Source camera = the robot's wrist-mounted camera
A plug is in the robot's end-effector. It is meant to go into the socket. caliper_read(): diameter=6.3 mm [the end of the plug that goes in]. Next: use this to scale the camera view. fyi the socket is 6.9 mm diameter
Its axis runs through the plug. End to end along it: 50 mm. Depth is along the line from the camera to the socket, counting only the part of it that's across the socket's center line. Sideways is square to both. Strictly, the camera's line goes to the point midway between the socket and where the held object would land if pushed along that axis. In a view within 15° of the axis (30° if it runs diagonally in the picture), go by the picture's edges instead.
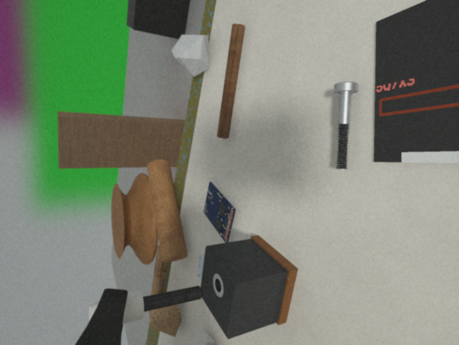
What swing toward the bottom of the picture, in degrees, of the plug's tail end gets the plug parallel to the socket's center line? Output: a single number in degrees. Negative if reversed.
1
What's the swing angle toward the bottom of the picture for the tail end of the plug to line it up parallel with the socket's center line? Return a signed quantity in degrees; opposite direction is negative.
1
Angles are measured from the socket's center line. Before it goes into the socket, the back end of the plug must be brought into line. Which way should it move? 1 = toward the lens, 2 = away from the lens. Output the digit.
2
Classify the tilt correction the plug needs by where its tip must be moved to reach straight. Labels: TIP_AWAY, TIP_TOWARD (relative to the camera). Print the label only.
TIP_TOWARD
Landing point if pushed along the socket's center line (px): x=219, y=287
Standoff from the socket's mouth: 10.5 mm
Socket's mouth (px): x=218, y=285
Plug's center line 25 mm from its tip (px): x=151, y=302
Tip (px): x=200, y=292
